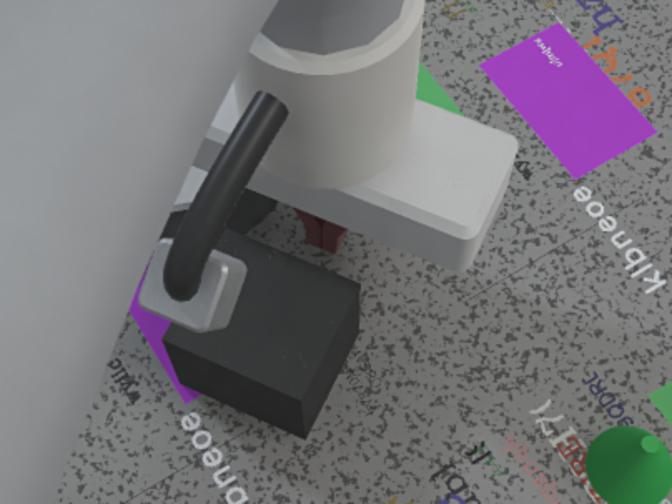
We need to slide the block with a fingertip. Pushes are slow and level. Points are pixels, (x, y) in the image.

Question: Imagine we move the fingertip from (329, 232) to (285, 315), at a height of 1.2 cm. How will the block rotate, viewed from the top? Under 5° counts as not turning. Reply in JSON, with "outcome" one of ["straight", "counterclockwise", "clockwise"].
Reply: {"outcome": "straight"}
